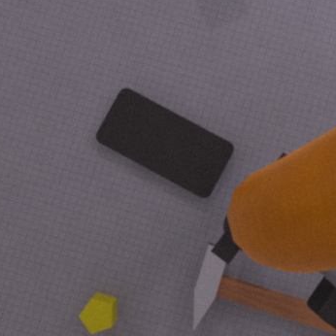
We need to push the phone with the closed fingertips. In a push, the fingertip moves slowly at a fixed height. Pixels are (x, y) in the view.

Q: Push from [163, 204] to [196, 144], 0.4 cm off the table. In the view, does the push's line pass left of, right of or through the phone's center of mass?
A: Right of it

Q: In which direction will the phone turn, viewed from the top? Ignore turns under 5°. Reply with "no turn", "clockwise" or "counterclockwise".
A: counterclockwise
